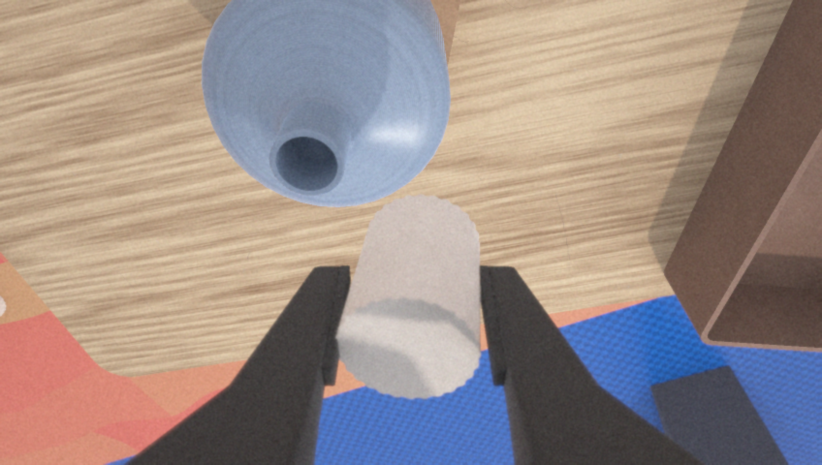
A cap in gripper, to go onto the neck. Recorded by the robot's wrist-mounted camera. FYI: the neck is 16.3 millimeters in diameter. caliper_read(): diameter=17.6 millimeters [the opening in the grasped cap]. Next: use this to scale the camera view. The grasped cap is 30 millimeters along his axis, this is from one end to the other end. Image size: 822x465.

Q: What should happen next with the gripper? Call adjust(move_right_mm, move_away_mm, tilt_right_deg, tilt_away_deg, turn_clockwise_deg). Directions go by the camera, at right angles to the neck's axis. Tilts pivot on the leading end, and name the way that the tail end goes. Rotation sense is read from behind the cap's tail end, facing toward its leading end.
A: adjust(-26.5, -6.0, 6, 0, 0)
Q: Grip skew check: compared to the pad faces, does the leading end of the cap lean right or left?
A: right
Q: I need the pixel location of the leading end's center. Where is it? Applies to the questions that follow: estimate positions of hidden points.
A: [422, 243]
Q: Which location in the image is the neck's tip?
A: [306, 164]
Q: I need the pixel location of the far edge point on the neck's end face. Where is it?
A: [304, 195]
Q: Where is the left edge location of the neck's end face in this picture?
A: [268, 158]
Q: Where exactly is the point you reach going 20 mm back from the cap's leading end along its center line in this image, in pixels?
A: [413, 309]
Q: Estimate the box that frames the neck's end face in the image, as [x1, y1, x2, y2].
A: [269, 130, 344, 196]
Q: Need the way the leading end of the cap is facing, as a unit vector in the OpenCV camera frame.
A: [0.09, -0.57, 0.82]
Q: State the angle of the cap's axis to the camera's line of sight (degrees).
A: 36
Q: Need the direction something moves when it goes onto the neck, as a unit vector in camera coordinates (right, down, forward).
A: [0.00, -0.59, 0.81]
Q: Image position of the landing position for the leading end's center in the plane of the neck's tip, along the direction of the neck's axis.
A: [421, 205]
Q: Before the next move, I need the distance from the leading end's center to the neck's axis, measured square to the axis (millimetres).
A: 27.2
